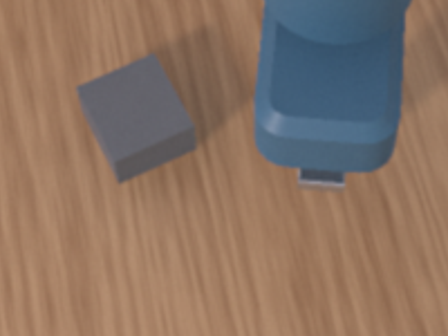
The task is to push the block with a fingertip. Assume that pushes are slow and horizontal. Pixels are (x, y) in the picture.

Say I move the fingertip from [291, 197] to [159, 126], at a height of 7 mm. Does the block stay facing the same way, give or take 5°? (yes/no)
no
